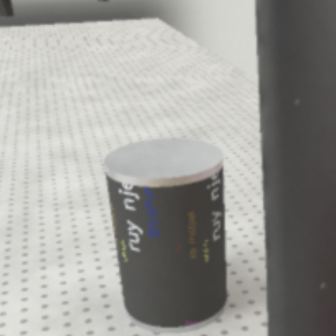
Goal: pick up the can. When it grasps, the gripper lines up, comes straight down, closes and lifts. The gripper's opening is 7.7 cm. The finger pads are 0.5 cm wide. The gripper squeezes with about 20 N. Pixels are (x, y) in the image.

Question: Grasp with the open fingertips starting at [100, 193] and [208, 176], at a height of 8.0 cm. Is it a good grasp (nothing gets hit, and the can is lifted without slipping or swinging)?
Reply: No
